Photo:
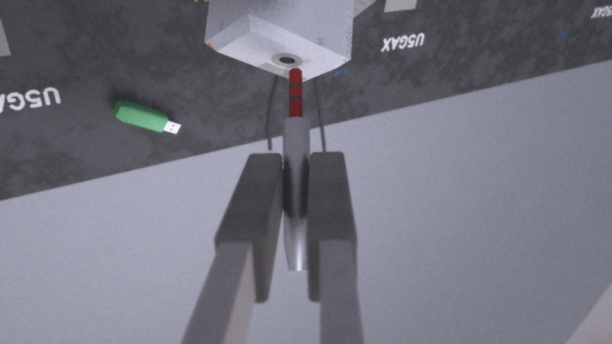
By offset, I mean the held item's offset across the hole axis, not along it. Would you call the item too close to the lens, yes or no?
No
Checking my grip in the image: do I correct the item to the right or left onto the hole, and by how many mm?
Left, 2.4 mm
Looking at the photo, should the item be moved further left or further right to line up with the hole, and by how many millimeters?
Further left, 2.4 mm
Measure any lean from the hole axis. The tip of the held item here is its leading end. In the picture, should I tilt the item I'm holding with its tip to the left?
No
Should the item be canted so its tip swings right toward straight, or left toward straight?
Right
